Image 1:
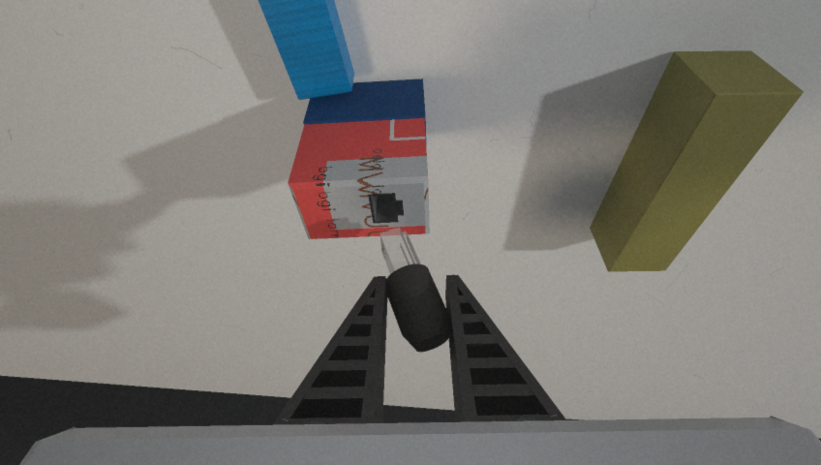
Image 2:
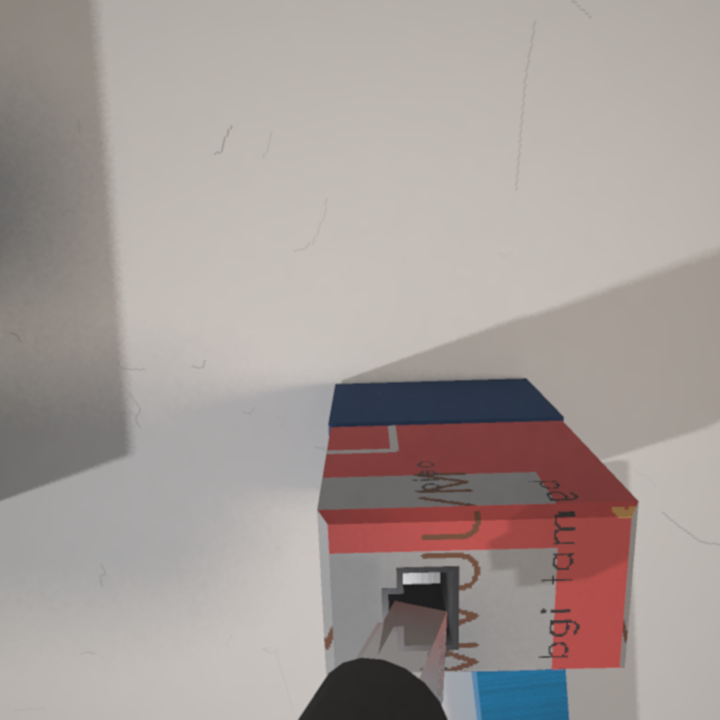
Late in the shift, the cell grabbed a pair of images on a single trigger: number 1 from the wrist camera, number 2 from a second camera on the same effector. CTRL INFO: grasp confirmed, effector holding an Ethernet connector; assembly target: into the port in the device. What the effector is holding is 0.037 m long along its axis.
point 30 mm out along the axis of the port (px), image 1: (380, 281)
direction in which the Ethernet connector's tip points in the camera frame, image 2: [0.34, -0.09, 0.94]
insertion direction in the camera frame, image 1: [-0.01, -0.75, 0.67]
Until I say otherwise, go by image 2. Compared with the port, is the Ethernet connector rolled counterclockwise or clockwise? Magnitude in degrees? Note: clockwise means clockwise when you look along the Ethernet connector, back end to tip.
2° clockwise
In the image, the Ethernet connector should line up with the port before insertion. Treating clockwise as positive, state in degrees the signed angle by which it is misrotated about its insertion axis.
+2°
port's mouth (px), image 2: (428, 609)
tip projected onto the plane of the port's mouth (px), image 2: (412, 592)
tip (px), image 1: (390, 239)
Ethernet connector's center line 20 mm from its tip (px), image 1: (411, 291)
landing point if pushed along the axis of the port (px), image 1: (390, 214)
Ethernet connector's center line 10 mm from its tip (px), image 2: (396, 699)
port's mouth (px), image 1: (383, 208)
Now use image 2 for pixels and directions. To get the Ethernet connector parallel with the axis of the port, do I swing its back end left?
no
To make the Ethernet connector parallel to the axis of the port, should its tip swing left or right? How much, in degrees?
18° left
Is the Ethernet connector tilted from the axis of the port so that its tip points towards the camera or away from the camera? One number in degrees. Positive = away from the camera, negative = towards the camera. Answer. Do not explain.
+11
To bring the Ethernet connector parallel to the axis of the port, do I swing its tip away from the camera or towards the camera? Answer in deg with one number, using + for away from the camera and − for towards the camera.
-11
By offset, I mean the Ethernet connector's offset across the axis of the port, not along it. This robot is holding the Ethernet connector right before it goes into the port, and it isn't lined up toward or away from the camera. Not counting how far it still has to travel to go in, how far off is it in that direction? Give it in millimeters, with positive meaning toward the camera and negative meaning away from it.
+3.2 mm
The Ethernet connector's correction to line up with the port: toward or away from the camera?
Away
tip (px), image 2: (419, 649)
